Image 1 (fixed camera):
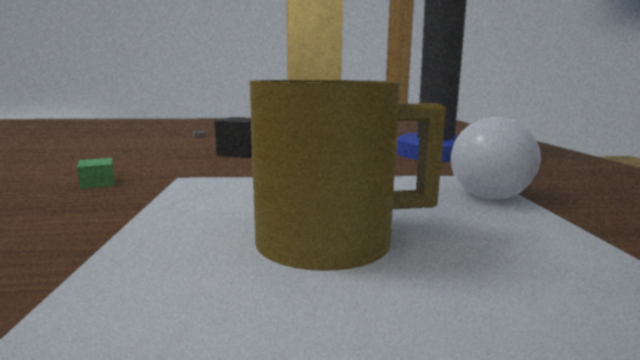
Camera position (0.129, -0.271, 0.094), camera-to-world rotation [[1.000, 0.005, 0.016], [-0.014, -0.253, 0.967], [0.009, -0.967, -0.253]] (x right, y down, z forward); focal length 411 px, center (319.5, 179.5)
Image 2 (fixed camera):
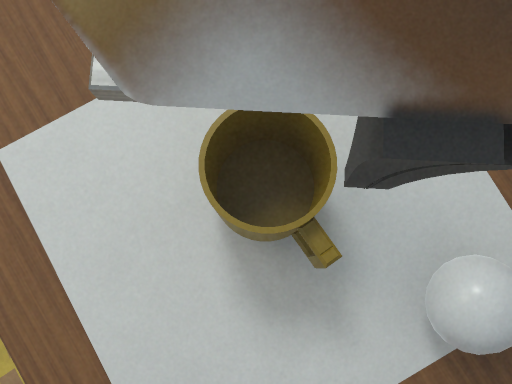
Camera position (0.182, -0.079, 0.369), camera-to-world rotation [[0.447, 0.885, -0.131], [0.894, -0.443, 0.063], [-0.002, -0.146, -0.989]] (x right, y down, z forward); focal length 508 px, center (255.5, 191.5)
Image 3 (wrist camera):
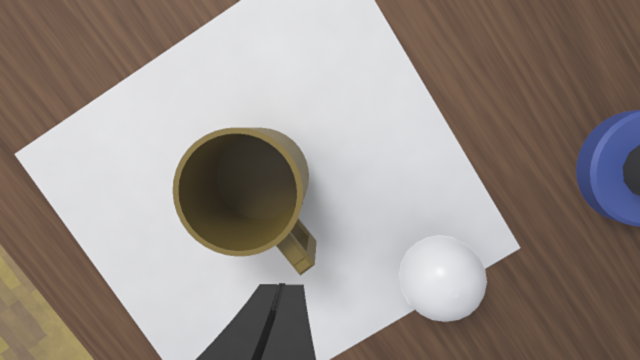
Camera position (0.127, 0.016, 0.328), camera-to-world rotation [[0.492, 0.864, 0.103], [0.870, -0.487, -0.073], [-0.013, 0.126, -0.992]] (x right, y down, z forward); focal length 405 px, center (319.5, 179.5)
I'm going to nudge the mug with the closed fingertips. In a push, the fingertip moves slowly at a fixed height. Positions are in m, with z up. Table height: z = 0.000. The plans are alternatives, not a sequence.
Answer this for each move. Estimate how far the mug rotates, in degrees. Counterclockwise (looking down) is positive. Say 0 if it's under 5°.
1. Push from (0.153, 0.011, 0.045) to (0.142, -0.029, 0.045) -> 0
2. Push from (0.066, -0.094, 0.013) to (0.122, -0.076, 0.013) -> 20
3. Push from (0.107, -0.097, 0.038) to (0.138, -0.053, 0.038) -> 0
